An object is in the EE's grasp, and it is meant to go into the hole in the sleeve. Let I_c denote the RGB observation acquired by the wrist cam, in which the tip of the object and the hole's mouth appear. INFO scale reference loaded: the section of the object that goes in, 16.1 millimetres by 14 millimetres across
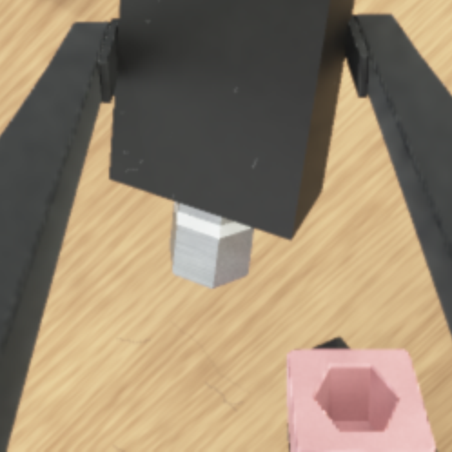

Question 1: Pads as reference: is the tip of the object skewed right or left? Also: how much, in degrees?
8 degrees left
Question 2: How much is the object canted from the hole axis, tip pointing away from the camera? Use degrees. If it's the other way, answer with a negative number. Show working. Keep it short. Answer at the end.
If it were straight, the object would be seen about 48° from end-on
It's seen about 56° from end-on
Its tail end leans 56 - 48 = 8° farther from the camera, so its tip points closer to the camera
Answer: -8
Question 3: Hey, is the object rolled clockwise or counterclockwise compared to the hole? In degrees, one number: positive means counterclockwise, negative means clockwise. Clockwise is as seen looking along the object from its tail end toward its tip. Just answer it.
-23
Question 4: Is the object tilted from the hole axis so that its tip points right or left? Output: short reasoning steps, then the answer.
Tip at (207, 262)
30 mm back along its center line: (225, 113)
If it were straight, that would be at (200, 123)
The difference has a component of 22.3 px right
At about 5.67 px/mm, that's 22.3 / 5.67 = 3.9 mm
Its tail end leans asin(3.9 / 30) = 7° that way, so its tip points left
Answer: Left
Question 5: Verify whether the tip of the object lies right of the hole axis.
No
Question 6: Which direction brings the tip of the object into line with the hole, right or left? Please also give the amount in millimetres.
28.3 mm right
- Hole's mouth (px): (356, 396)
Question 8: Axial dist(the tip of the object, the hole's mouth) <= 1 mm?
No
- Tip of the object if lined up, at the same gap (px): (361, 260)
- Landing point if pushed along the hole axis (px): (214, 396)
